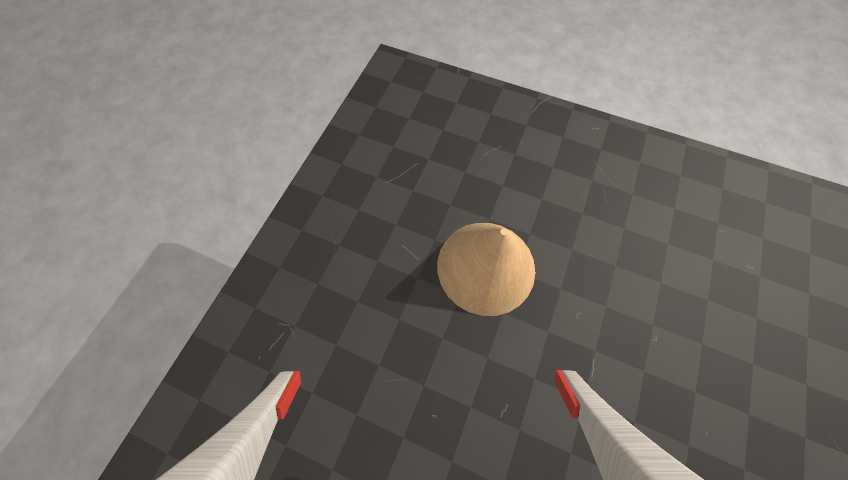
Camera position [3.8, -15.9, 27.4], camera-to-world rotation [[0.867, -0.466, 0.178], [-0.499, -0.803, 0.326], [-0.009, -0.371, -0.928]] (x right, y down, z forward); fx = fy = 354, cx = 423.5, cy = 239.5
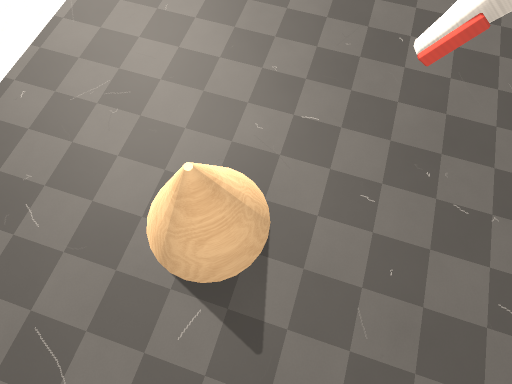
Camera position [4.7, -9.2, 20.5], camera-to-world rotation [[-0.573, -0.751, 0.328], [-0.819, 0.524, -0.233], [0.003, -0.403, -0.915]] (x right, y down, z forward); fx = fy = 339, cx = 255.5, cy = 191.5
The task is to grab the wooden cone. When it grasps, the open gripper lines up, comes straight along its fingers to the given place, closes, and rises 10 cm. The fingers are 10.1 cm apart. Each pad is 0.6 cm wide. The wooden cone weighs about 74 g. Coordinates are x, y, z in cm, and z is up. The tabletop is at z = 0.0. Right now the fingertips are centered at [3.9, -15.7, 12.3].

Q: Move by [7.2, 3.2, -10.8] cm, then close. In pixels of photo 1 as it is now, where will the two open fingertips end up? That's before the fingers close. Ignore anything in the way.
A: [421, 287] and [557, 287]

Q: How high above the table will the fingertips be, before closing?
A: 1.5 cm

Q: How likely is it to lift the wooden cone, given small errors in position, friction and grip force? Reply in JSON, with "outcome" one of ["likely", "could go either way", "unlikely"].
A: {"outcome": "unlikely"}
